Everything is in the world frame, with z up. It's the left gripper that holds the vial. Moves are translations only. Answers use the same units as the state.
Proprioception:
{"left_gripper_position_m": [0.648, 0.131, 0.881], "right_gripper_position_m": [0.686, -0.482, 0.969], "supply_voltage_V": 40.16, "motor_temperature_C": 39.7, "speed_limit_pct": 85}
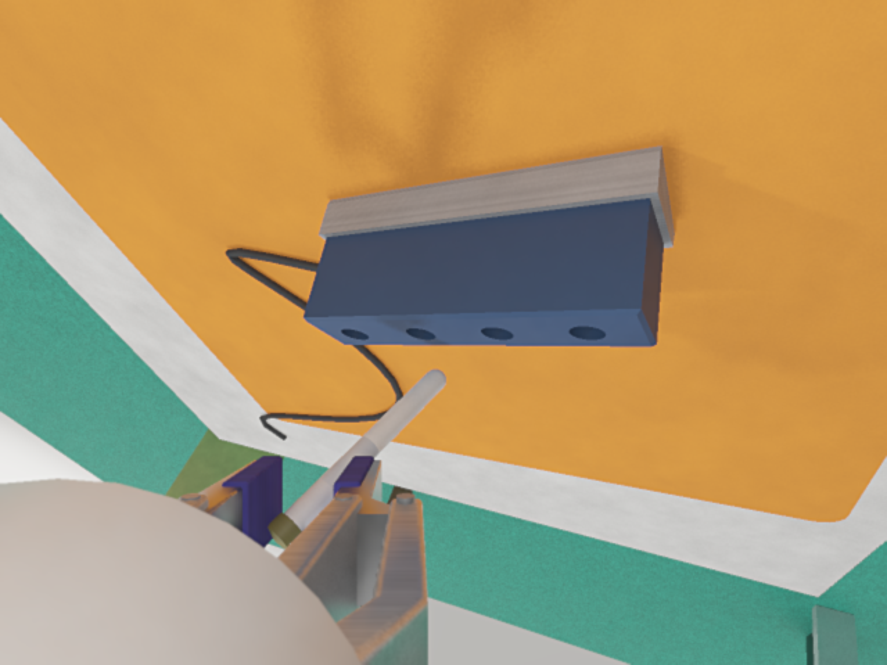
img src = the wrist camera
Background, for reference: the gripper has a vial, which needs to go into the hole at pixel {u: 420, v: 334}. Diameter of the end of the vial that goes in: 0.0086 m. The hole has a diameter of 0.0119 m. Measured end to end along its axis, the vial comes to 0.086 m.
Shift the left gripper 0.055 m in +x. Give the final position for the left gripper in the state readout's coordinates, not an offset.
[0.703, 0.131, 0.881]
